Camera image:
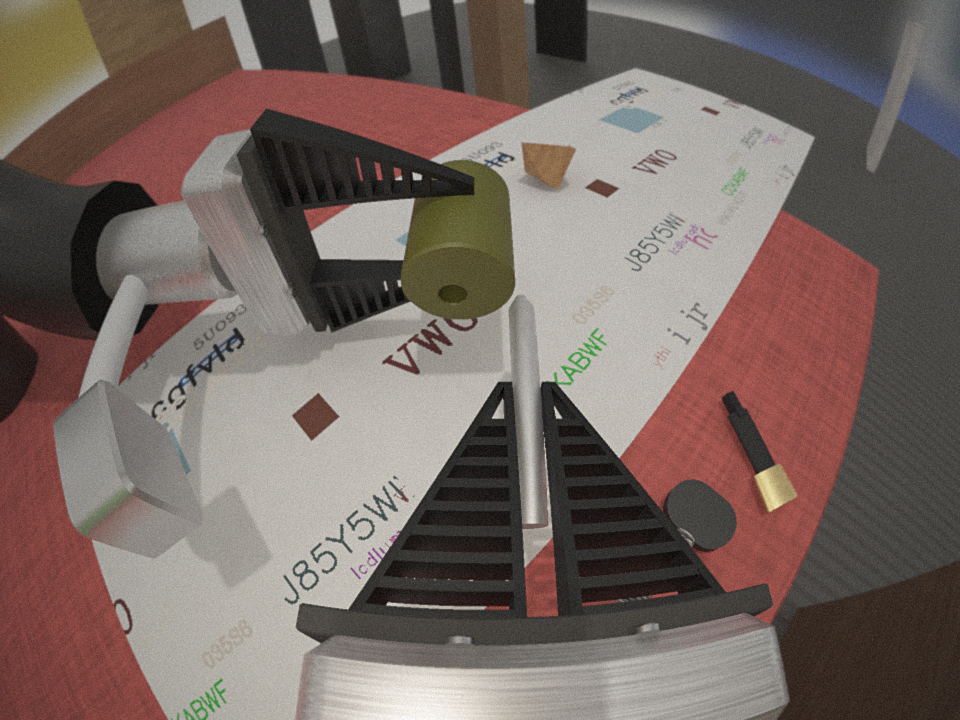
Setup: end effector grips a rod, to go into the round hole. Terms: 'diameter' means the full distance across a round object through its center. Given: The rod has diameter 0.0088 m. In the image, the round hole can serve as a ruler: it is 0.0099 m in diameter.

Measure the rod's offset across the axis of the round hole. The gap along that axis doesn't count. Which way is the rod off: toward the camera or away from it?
Away from the camera, 1.1 mm.

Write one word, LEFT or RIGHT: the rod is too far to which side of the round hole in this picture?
RIGHT

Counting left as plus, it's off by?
-23.3 mm

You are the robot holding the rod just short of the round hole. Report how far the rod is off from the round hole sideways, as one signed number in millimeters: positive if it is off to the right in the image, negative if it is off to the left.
+23.3 mm
